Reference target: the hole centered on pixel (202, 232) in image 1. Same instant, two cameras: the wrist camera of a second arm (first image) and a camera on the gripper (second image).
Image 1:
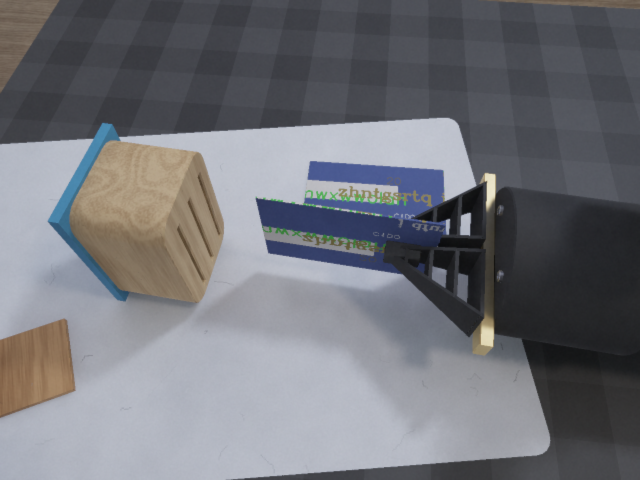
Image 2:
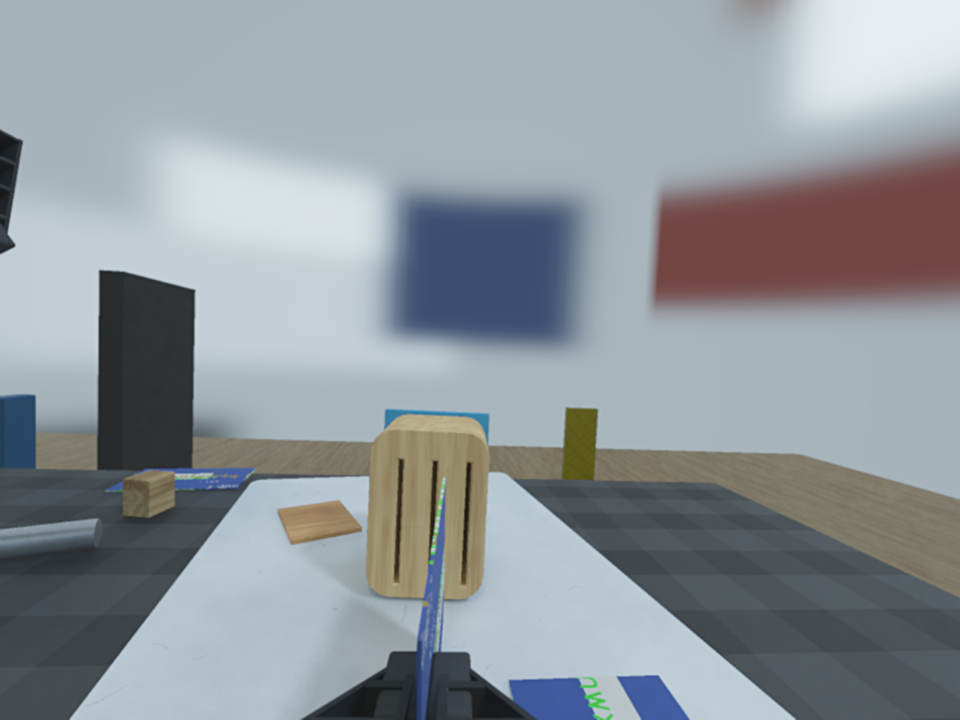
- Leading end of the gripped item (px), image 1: [262, 227]
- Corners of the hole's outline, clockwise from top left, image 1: [190, 198], [213, 256], [212, 260], [188, 202]
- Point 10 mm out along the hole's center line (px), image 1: [221, 235]
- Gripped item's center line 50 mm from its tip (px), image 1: [360, 242]
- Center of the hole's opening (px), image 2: [432, 523]
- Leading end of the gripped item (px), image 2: [443, 550]
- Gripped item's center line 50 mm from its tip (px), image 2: [433, 645]
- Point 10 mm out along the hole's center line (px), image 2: [430, 533]
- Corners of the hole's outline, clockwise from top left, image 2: [432, 461], [437, 461], [432, 584], [426, 584]
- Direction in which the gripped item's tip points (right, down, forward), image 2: [-0.01, -0.04, 1.00]
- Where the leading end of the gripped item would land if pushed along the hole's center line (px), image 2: [446, 517]
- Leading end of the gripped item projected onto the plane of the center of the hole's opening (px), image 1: [204, 218]
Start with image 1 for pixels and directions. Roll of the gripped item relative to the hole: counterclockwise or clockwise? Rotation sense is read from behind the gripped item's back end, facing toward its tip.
Counterclockwise
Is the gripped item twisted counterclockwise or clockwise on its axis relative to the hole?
Counterclockwise
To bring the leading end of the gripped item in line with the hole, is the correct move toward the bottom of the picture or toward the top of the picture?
Down
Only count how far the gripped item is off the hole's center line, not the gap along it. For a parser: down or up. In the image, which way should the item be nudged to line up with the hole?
down
